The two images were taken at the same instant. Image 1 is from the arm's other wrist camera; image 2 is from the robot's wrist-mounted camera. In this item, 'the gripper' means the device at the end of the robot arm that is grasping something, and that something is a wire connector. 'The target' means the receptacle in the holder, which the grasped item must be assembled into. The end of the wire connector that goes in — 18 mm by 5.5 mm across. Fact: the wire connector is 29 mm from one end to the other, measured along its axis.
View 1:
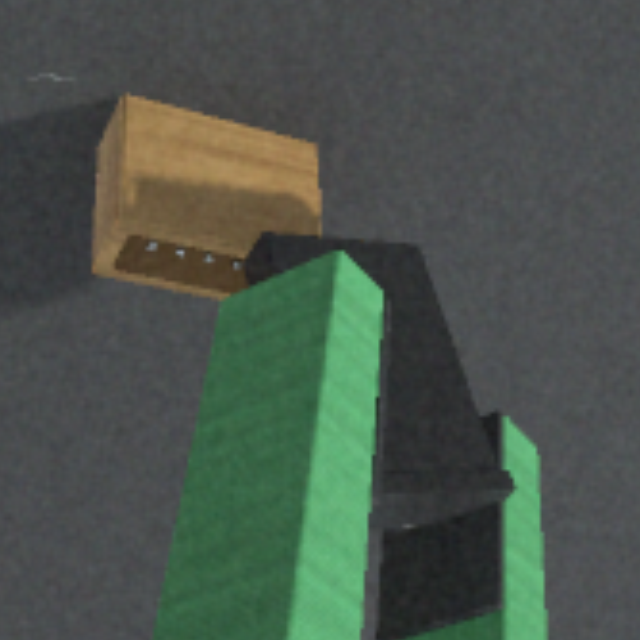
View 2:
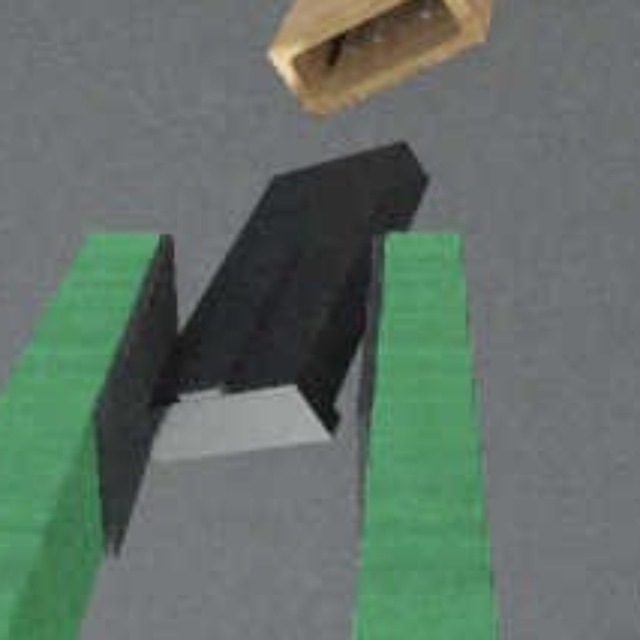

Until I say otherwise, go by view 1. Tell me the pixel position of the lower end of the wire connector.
x=332, y=253
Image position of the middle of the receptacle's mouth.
x=209, y=270
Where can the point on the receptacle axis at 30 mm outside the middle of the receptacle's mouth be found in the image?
x=209, y=530
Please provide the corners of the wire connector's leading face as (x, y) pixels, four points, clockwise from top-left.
x=261, y=229, x=420, y=243, x=396, y=275, x=239, y=263
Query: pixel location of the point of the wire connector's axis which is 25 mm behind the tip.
x=401, y=469
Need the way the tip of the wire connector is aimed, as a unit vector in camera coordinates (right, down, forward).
[-0.32, -0.81, 0.49]
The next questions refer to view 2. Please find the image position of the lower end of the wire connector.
x=350, y=177
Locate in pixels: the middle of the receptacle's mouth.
x=374, y=46
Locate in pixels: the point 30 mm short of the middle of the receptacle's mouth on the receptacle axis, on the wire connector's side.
x=303, y=242
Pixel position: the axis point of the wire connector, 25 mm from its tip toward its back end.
x=244, y=382
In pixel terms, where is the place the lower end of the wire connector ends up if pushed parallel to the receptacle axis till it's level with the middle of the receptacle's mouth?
x=356, y=158
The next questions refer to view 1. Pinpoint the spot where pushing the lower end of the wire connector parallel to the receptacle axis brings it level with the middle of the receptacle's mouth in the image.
x=330, y=228
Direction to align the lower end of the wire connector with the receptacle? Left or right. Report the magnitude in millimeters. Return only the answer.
Left, 12.4 mm
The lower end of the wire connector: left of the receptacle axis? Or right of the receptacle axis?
Right
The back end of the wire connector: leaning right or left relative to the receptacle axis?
Right
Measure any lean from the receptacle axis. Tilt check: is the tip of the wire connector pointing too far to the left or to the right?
left
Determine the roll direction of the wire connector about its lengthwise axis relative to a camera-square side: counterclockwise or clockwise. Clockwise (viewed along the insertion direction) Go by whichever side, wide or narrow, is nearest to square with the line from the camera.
Clockwise
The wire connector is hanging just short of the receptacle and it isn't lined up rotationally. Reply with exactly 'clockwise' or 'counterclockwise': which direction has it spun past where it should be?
clockwise
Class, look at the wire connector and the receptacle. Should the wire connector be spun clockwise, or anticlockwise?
anticlockwise
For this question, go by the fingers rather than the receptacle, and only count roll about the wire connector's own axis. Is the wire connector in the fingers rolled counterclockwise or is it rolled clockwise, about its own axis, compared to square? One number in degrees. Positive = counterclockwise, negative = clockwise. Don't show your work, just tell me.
+31
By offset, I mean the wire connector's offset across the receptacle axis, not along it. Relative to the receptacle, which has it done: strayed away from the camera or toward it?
toward
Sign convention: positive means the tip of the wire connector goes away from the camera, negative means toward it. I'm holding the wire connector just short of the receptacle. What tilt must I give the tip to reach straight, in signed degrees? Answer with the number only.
3
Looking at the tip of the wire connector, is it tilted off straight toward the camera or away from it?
Toward
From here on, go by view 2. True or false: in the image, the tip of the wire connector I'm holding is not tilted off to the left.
True
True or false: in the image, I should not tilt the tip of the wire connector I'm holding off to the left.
False
